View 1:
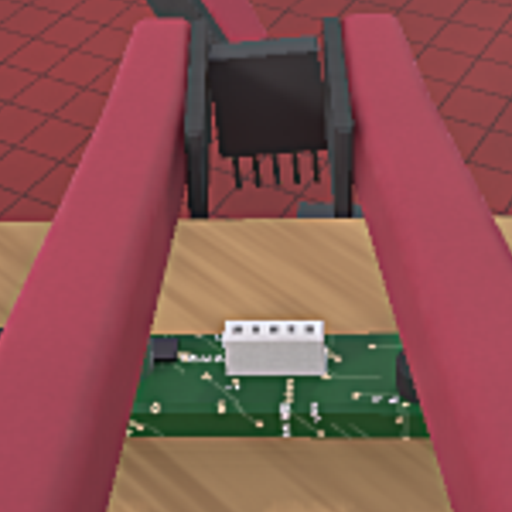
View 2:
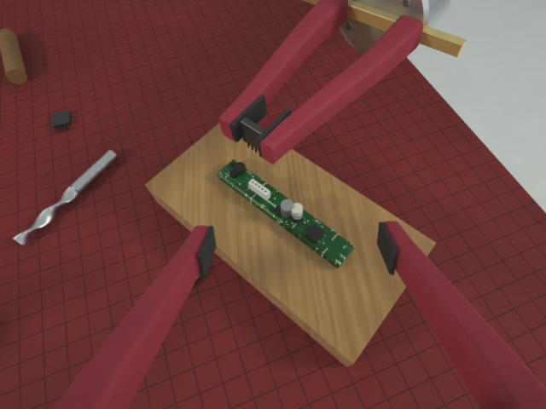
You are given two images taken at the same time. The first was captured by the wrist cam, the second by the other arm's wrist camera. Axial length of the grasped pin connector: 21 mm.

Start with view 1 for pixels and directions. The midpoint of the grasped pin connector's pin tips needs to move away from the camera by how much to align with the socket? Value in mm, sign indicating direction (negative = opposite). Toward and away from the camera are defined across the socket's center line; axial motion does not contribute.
4
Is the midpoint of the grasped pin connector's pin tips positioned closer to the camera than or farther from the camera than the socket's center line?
closer
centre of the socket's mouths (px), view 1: [273, 328]
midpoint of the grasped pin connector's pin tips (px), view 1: [277, 184]
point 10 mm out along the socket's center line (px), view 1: [270, 273]
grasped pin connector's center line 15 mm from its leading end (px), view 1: [266, 87]
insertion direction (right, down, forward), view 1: [0.08, 0.89, 0.44]
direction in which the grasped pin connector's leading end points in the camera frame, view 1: [0.12, 0.89, 0.44]
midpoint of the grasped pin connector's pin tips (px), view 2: [256, 151]
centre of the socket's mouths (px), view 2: [259, 186]
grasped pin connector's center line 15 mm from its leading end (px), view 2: [254, 133]
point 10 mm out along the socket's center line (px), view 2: [257, 177]
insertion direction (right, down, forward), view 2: [0.03, 0.49, 0.87]
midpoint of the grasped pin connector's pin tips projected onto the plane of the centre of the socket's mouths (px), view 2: [260, 180]
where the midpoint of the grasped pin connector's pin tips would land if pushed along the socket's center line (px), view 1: [288, 346]
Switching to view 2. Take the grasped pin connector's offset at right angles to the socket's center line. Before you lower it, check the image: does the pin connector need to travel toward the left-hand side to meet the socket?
Yes
